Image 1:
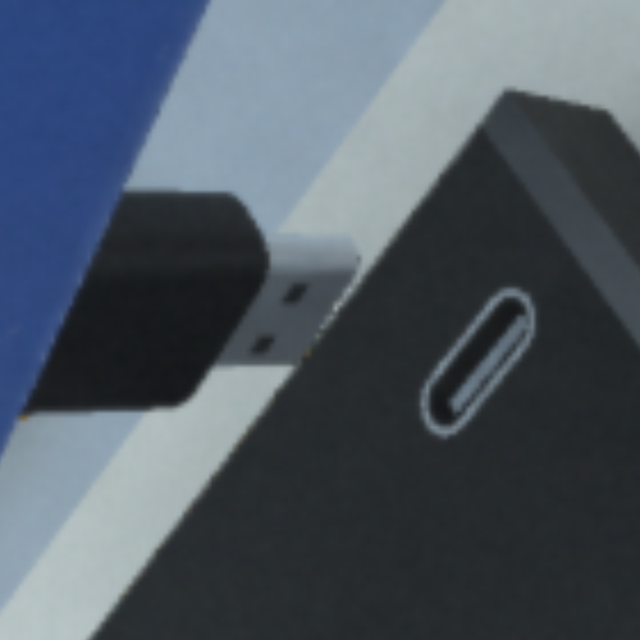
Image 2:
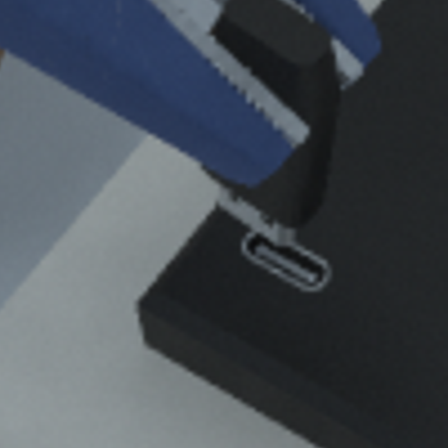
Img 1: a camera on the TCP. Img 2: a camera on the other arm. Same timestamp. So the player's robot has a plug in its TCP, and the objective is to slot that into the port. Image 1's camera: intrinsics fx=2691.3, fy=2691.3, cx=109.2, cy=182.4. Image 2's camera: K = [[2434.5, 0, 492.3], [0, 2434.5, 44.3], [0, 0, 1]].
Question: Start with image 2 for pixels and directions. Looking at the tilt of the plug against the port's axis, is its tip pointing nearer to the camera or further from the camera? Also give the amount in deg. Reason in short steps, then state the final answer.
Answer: Tip at x=257, y=217
30 mm back along its center line: x=275, y=45
If it were straight, that would be at x=230, y=26
The difference has a component of 22.7 px nearer to the camera
At about 10.07 px/mm, that's 22.7 / 10.07 = 2.3 mm
Its tail end leans asin(2.3 / 30) = 4° that way, so its tip points further from the camera
Answer: 4° further
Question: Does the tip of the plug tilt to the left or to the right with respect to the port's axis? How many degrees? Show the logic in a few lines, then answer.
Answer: Tip at x=257, y=217
30 mm back along its center line: x=275, y=45
If it were straight, that would be at x=230, y=26
The difference has a component of 41.8 px to the right
At about 12.43 px/mm, that's 41.8 / 12.43 = 3.4 mm
Its tail end leans asin(3.4 / 30) = 7° that way, so its tip points to the left
Answer: 7° left
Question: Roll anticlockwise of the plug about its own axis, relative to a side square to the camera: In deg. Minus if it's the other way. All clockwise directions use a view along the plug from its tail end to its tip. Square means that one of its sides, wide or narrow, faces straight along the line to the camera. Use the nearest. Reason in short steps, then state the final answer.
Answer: Across its tip, its midline runs from x=221, y=192 to x=293, y=242
Square to the camera, that would run from x=212, y=212 to x=302, y=221
So it's rolled about 32° clockwise
Answer: -32
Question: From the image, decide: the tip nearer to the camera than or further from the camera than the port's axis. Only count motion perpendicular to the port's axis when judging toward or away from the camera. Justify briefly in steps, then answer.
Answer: Image 2: tip at x=257, y=217, port at x=286, y=259
Image 1: tip at x=320, y=300, port at x=477, y=362
Let g be the gap along the axis, d the offset away from image 2's camera, and s the offset to the right in image 2
s ≈ -2.1 mm
In image 2 it looks 4.1 mm out along the axis: 0.5 g + 0.86 d + 0.01 s = 4.1
In image 1 it looks 8.0 mm out along the axis: 0.69 g - 0.72 d - 0.01 s = 8.0
Solving: g = 10.3 mm, d = -1.2 mm
Answer: Nearer
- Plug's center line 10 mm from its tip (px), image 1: x=155, y=302
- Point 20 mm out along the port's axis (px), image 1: x=183, y=326
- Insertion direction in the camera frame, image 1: [0.78, 0.13, 0.62]
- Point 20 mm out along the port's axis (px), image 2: x=271, y=145
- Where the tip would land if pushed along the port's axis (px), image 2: x=265, y=273
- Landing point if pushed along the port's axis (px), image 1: x=465, y=320
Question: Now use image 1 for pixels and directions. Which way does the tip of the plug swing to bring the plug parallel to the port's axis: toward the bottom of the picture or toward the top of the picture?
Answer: Down
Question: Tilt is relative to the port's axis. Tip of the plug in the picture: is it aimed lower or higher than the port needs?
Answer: higher
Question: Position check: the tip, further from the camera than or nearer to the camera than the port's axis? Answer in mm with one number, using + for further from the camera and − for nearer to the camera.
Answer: 1.3
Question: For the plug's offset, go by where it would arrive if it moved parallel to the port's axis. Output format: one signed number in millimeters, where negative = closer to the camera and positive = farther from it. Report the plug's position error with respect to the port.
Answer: 1.3
